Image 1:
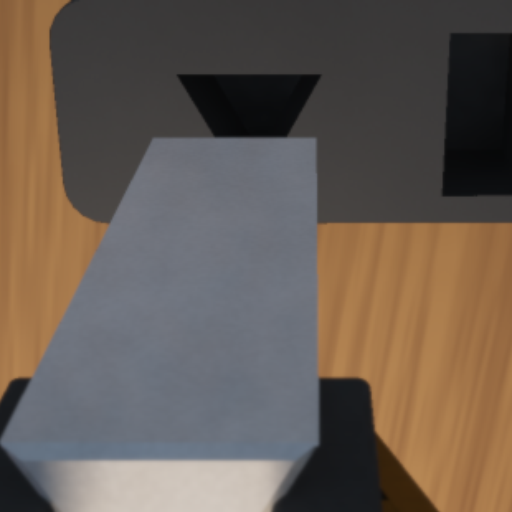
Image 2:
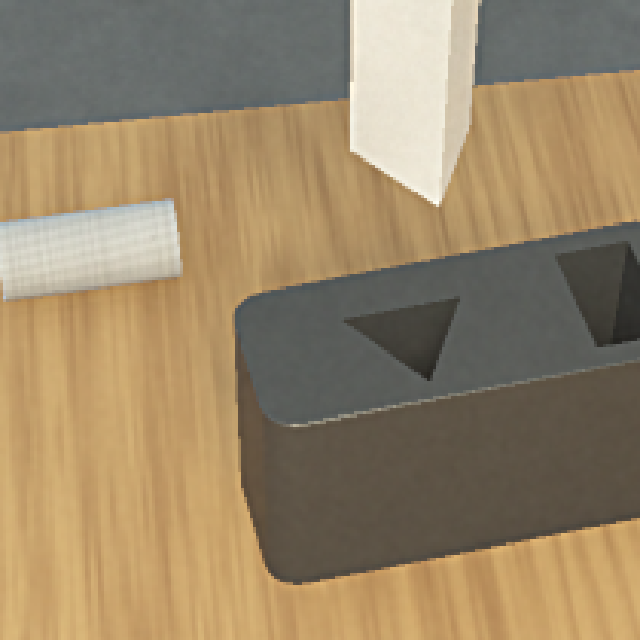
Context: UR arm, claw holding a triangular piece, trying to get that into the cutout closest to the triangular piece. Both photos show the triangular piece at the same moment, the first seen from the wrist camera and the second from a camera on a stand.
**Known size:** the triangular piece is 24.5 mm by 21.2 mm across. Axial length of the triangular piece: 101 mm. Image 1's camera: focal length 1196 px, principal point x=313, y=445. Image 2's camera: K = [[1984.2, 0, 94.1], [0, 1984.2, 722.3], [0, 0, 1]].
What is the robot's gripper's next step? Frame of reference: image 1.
It's lined up and straight, so push it straight in.
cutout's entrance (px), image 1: x=250, y=117
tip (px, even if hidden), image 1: x=236, y=182
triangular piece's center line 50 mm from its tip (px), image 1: x=212, y=297
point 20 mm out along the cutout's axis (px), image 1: x=245, y=142
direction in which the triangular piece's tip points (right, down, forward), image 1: [0.00, -0.46, 0.89]
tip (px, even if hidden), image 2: x=419, y=165
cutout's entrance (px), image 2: x=410, y=332
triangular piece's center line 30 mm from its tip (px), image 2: x=425, y=35
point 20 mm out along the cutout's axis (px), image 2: x=414, y=262
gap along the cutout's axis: 45.3 mm
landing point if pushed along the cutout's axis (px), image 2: x=410, y=332
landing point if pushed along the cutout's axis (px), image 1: x=249, y=117
